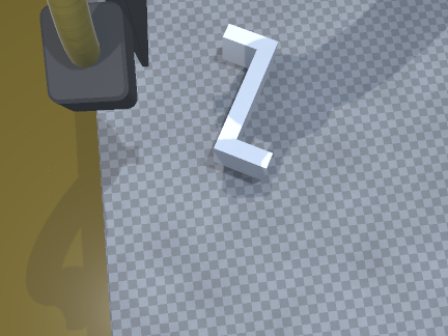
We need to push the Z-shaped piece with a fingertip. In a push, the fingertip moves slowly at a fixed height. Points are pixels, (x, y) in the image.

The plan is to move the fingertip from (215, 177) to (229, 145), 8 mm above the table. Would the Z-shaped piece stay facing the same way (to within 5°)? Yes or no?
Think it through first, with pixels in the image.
In the image, it goes mostly up.
The center of mass is at (245, 102). Projected to the push's height, it's at (244, 107).
The push's line passes through the center of mass.
Pushing up, through the center of mass, slides it with almost no turn.
Answer: Yes
